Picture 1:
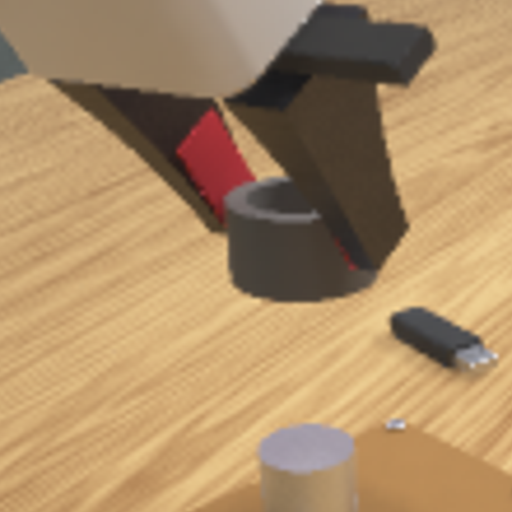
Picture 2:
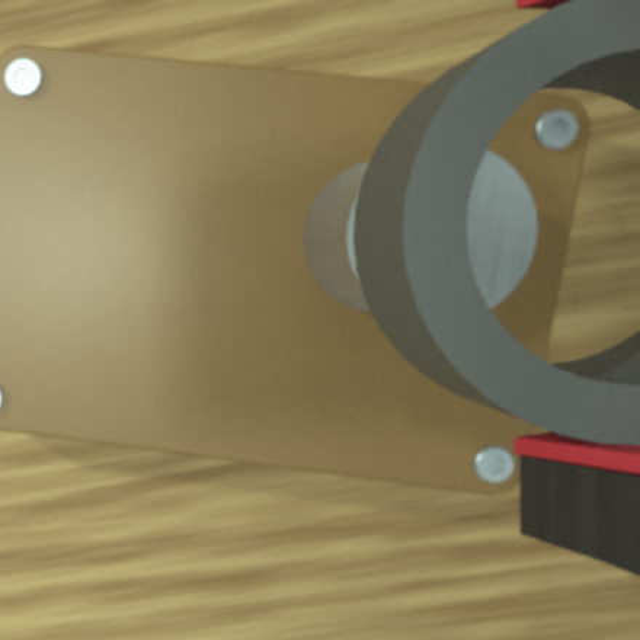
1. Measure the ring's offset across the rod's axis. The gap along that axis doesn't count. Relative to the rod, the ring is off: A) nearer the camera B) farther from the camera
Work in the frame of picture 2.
A

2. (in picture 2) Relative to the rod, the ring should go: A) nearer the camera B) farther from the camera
B

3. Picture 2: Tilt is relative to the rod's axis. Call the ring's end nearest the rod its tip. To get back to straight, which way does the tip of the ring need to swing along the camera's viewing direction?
Toward the camera
